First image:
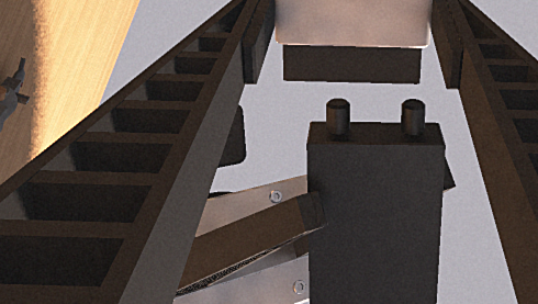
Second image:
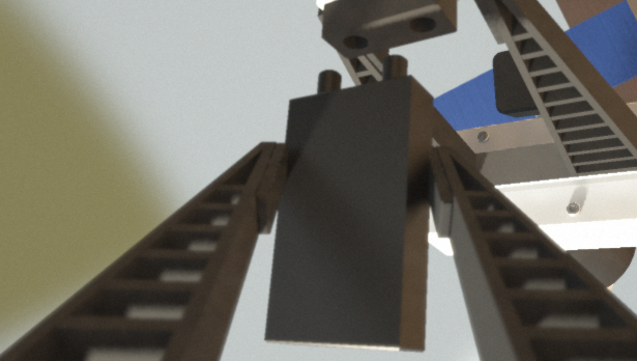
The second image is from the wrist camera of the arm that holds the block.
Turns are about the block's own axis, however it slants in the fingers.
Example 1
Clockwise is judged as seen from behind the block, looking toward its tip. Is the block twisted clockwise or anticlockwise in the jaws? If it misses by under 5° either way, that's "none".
Anticlockwise
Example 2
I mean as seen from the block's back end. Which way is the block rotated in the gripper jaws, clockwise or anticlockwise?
Anticlockwise
